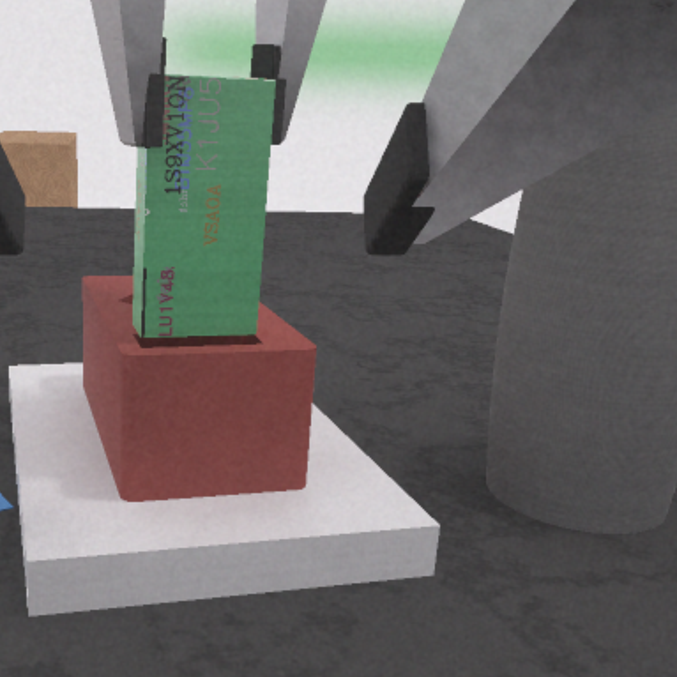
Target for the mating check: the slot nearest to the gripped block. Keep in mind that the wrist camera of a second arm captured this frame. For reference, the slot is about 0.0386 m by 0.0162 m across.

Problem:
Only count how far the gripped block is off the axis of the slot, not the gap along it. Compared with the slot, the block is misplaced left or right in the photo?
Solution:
Left

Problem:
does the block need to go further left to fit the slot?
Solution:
no

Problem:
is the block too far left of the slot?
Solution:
yes

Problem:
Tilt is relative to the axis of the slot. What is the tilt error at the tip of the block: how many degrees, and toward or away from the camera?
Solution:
2.0° away from the camera

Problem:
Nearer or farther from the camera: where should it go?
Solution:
nearer
